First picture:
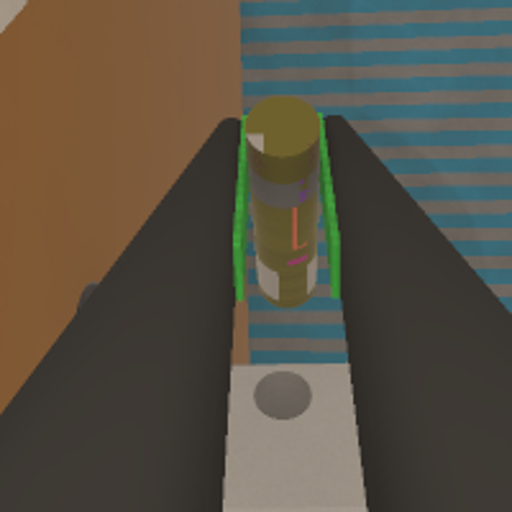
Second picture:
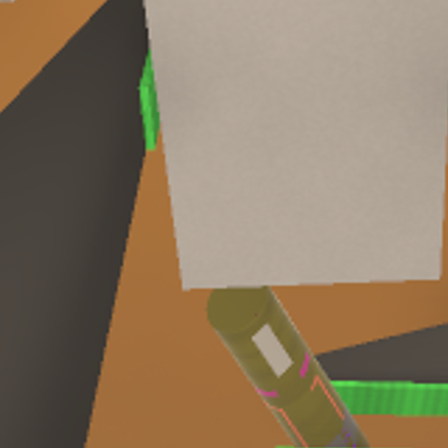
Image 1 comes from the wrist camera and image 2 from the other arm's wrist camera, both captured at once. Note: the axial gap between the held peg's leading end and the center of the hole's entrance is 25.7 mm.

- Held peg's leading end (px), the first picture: (287, 280)
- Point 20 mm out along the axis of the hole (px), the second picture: (262, 266)
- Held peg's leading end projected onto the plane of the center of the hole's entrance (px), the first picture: (290, 375)
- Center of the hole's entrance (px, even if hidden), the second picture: (256, 179)
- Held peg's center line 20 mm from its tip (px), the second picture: (282, 368)
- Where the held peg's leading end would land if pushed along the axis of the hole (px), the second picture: (226, 188)
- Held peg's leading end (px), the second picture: (236, 299)
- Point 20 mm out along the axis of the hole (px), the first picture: (280, 320)

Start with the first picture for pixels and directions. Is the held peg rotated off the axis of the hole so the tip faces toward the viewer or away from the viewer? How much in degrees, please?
21° away

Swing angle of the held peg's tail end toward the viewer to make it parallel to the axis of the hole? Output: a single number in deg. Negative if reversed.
-21
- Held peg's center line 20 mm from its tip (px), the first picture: (285, 227)

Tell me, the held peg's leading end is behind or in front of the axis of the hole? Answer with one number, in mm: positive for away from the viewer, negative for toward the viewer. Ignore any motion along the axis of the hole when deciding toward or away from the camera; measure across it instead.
5
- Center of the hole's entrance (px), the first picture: (282, 394)

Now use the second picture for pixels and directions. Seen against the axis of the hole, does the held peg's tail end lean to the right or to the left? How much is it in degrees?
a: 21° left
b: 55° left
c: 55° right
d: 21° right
d

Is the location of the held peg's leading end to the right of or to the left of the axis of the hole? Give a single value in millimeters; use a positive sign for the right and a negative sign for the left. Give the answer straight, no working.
-5

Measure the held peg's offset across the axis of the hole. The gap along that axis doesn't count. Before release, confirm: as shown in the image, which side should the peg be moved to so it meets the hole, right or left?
Right
